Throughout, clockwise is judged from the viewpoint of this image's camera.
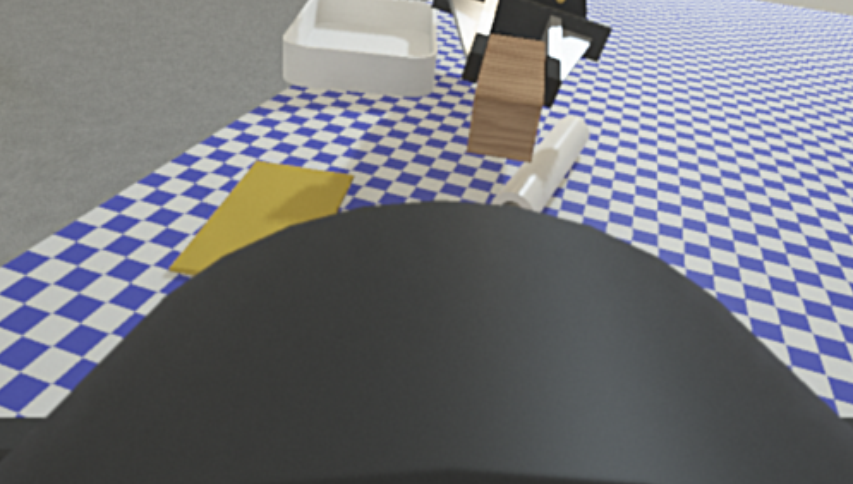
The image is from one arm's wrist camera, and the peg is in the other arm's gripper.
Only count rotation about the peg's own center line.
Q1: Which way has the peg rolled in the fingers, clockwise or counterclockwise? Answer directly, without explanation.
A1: Counterclockwise
